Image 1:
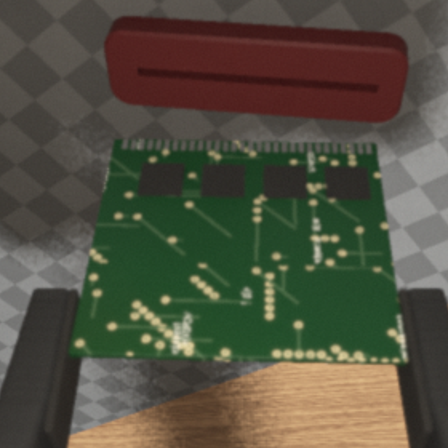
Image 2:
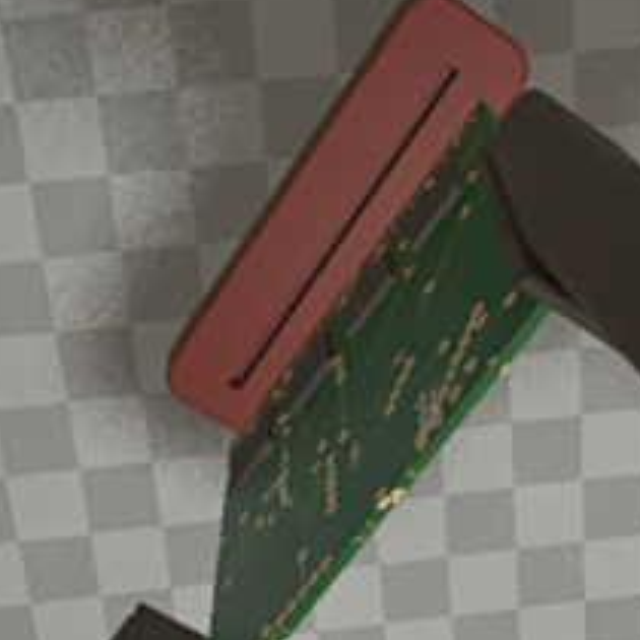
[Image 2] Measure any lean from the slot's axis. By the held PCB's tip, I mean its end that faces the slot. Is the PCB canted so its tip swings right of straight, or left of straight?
Right
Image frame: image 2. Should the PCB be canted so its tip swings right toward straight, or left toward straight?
Left
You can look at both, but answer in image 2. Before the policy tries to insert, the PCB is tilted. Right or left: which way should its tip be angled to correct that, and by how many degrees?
Left, 4 degrees
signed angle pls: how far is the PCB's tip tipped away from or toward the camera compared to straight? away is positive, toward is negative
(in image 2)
-4°
